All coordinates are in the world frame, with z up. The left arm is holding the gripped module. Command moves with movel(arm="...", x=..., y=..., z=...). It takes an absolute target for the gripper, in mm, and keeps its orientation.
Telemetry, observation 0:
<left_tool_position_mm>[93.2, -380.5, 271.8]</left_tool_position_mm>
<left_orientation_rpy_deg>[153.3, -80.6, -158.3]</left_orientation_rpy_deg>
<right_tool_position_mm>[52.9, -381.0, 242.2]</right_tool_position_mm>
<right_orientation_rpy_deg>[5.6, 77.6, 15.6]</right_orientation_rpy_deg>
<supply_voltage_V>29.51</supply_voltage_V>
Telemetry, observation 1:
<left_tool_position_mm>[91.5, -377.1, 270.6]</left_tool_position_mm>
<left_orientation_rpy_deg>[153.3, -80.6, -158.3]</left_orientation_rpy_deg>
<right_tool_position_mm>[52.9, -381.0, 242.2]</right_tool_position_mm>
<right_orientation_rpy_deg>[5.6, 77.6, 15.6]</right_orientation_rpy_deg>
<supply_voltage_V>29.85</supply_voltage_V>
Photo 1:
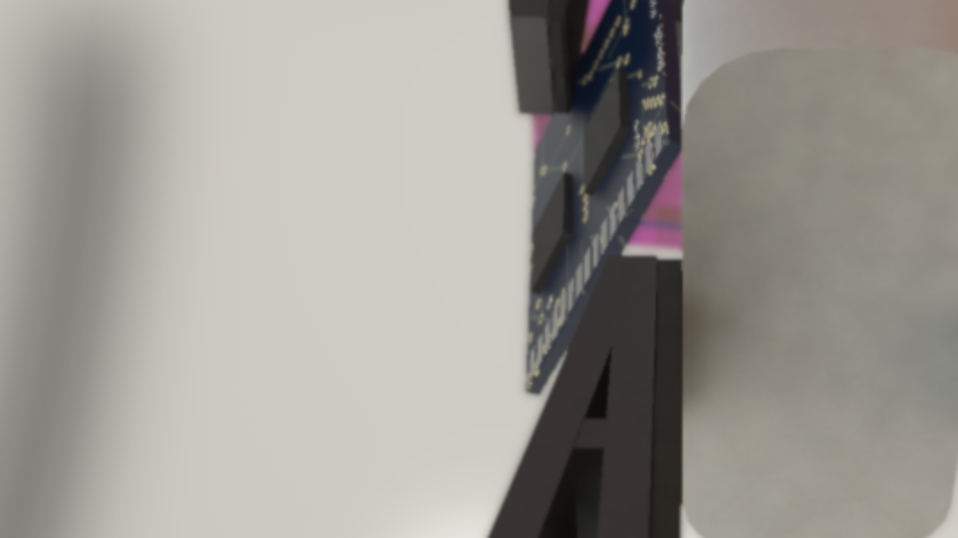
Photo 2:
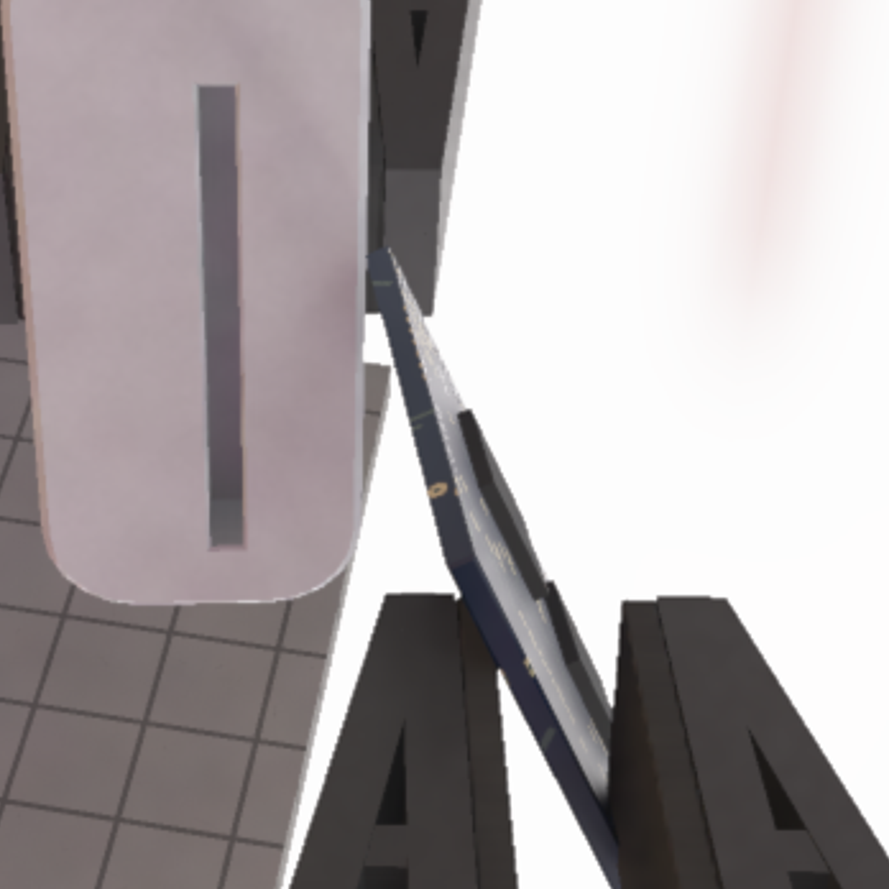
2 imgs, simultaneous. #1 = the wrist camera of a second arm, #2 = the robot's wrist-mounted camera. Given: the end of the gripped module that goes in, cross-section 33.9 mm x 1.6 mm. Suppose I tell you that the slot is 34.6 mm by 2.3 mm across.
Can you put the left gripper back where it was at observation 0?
movel(arm="left", x=93.2, y=-380.5, z=271.8)
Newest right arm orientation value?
[5.6, 77.6, 15.6]
